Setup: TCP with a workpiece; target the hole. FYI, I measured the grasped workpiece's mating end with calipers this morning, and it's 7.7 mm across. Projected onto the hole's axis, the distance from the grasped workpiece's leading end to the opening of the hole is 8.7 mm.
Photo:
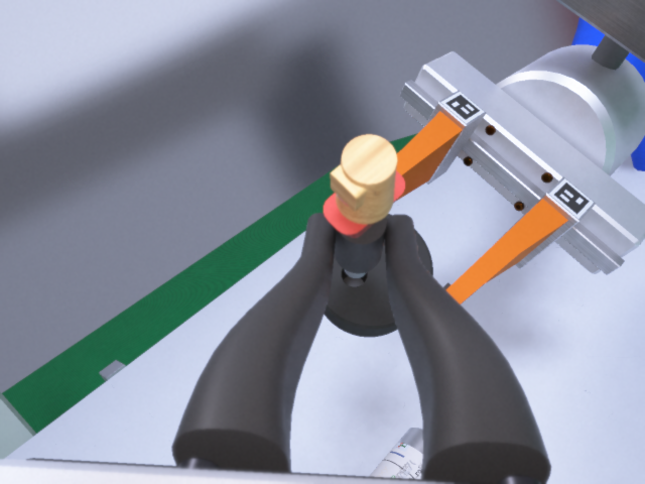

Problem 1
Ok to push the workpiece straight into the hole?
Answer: Yes. It's lined up and straight, so slide it straight in.
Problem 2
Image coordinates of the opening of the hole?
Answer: [354, 274]
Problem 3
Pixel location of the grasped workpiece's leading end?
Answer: [355, 267]
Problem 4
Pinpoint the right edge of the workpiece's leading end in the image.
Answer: [367, 268]
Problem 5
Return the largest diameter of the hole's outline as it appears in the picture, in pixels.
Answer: 26 px
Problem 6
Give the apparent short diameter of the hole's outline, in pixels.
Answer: 25 px
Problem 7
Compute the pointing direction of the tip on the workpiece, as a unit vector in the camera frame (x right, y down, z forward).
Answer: [0.03, 0.30, 0.95]
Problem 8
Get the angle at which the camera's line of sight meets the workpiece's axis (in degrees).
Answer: 15°
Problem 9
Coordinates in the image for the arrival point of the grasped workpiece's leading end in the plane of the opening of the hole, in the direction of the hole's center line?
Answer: [355, 274]
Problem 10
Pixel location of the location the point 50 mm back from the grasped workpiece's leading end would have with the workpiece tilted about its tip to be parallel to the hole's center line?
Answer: [363, 203]
